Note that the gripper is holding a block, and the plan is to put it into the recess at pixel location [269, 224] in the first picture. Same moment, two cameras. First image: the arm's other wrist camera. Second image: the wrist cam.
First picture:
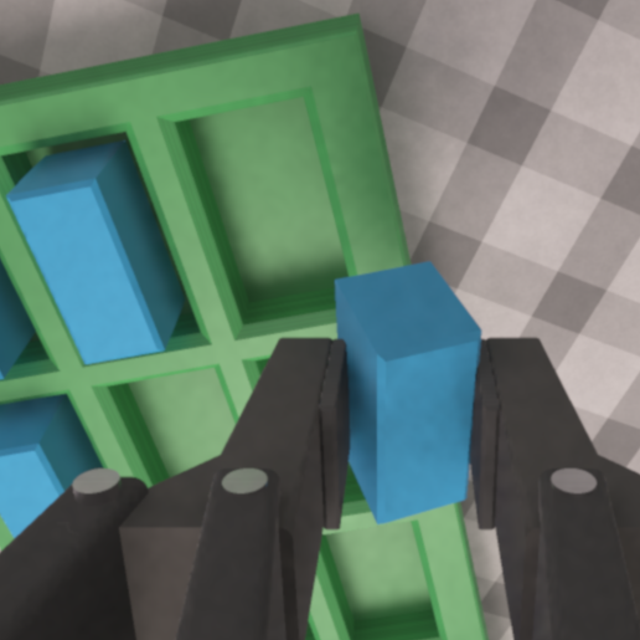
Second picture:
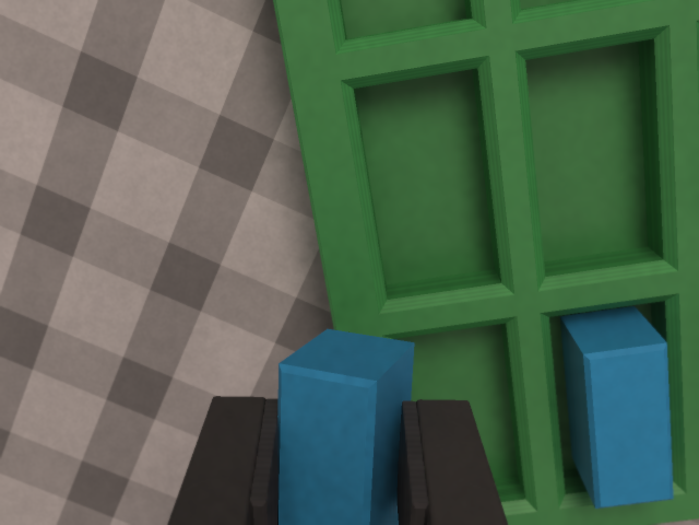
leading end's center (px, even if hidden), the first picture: (381, 354)
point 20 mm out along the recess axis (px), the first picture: (255, 277)
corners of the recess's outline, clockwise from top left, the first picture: (171, 125), (302, 100), (355, 310), (241, 330)
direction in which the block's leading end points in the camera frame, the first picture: [-0.36, -0.56, 0.75]
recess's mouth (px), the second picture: (462, 426)
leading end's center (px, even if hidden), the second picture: (367, 428)
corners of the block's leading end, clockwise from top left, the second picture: (334, 333), (410, 345), (399, 522), (327, 504)
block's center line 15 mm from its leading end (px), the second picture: (334, 467)
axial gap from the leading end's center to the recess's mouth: 23.7 mm
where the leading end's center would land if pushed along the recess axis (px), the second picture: (367, 367)
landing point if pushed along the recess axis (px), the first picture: (381, 284)

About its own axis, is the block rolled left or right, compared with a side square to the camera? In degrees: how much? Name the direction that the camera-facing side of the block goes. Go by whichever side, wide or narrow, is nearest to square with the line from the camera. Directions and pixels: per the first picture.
23° right

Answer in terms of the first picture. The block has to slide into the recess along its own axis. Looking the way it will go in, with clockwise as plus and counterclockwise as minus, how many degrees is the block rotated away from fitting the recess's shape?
+11°

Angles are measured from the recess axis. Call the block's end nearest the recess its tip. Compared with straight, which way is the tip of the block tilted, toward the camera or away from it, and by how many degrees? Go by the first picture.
Toward the camera, 2°

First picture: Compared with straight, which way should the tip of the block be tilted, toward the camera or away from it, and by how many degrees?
Away from the camera, 2°

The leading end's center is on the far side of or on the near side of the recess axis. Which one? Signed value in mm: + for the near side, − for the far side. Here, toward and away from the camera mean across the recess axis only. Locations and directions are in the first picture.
-9.4

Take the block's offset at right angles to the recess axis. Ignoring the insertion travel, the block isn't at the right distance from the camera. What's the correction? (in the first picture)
Bring it closer to the camera.

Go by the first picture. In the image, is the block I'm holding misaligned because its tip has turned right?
No

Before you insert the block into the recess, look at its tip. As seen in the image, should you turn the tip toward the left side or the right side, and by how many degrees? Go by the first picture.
The right side, 20 degrees

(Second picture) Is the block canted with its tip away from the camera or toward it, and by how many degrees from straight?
Tip away from the camera, 9°

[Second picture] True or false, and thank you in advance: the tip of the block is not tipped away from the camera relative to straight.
False

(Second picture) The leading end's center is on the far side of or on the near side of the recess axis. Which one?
near side

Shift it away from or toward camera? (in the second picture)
Away
